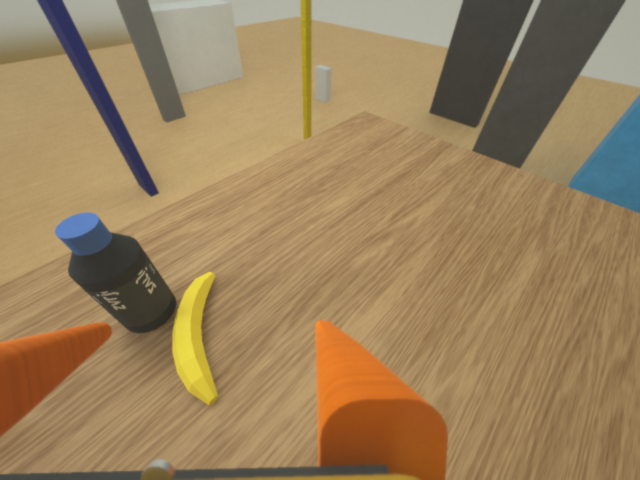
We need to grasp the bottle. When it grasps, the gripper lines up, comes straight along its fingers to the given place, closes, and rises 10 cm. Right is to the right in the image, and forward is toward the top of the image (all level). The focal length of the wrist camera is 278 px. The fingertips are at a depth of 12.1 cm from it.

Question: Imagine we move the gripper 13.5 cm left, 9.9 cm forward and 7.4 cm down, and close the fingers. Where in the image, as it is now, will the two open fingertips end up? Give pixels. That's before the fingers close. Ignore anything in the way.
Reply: (57, 257) and (161, 257)

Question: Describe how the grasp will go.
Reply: It's held firmly, and lifts cleanly.

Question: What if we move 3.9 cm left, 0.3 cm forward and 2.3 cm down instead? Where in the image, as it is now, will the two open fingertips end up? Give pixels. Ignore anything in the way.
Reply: (60, 344) and (238, 342)

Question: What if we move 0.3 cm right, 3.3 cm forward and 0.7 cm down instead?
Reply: (155, 276) and (321, 275)

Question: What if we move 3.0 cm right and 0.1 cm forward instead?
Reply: (182, 328) and (382, 326)

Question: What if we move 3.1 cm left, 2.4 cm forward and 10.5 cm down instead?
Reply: (158, 361) and (274, 359)
